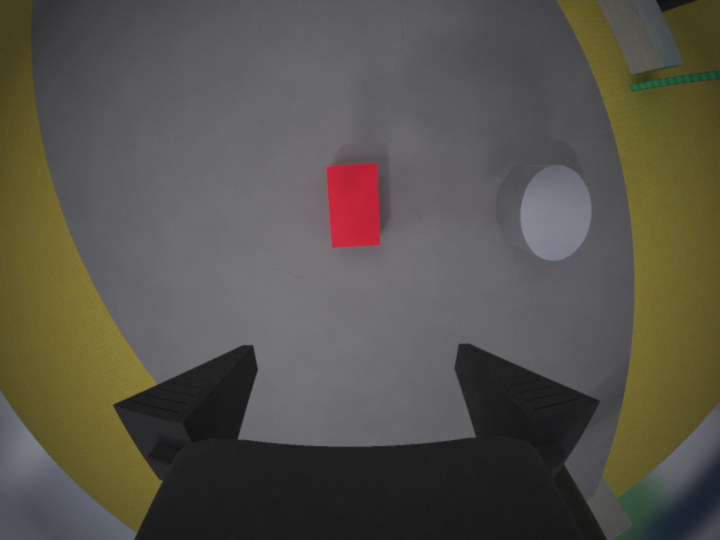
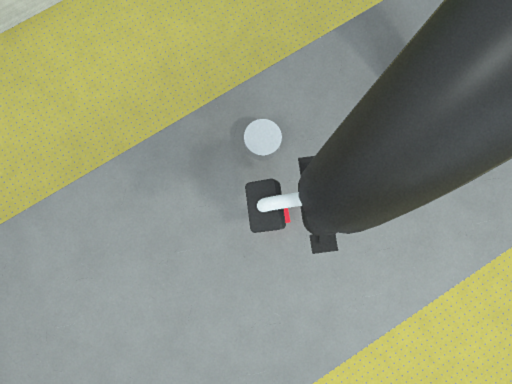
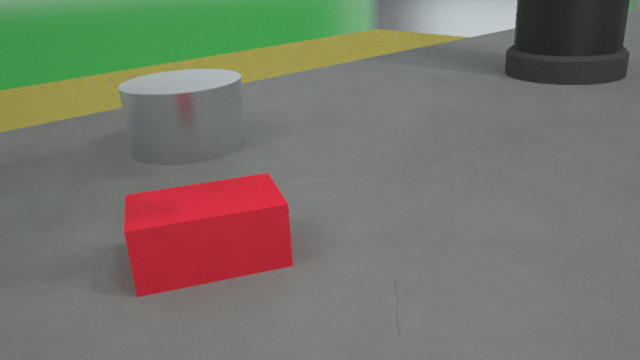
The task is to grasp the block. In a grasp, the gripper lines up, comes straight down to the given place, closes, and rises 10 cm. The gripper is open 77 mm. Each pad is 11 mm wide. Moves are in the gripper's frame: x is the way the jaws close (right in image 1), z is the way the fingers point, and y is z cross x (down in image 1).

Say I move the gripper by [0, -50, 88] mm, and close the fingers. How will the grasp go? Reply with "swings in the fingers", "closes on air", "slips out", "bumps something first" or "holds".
closes on air

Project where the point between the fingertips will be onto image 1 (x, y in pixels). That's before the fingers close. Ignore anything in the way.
[354, 202]

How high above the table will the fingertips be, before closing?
27 mm

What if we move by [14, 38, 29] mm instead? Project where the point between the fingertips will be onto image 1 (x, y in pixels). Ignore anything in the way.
[382, 387]

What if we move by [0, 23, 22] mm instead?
[356, 372]

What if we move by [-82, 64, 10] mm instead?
[209, 433]

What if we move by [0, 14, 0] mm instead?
[356, 389]
